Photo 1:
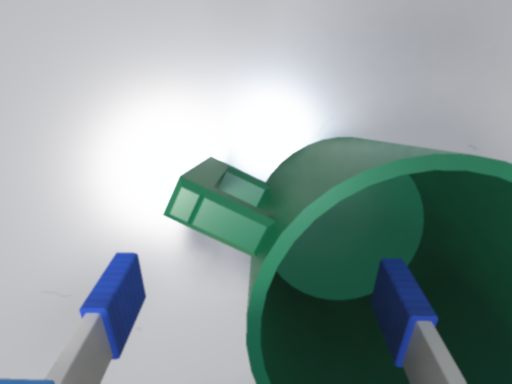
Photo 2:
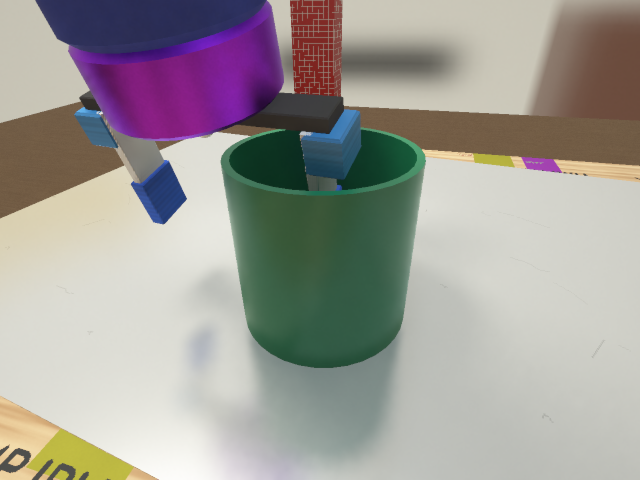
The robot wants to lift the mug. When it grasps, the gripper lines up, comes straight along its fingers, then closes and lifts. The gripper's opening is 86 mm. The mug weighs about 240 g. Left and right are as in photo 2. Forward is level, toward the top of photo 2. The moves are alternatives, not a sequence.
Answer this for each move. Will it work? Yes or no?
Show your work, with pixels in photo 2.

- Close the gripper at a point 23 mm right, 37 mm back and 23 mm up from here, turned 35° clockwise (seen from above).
Open fingertips: [235, 183] and [345, 273]
Their height above the table: 70 mm
Way in: a finger hits the mug at [229, 148].
Answer: No

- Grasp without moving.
Open fingertips: [176, 211] and [322, 240]
Their height above the table: 47 mm
Way in: clear.
The fingers overlap it by 44 mm from their tips.
Width at the pads: 8 mm
Once gripped, the pads press on it about 5° from head-on.
Weight: about 240 g
Center of mass: [315, 245]
The pads can hold that.
Answer: Yes

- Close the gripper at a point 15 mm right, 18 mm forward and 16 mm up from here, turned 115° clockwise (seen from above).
Open fingertips: [201, 207] and [332, 160]
Their height above the table: 63 mm
Way in: clear.
The fingers overlap it by 25 mm from their tips.
Width at the pads: 66 mm
Once gripped, the pads press on it head-on.
Weight: about 240 g
Center of mass: [315, 245]
The pads can hold that.
Answer: Yes
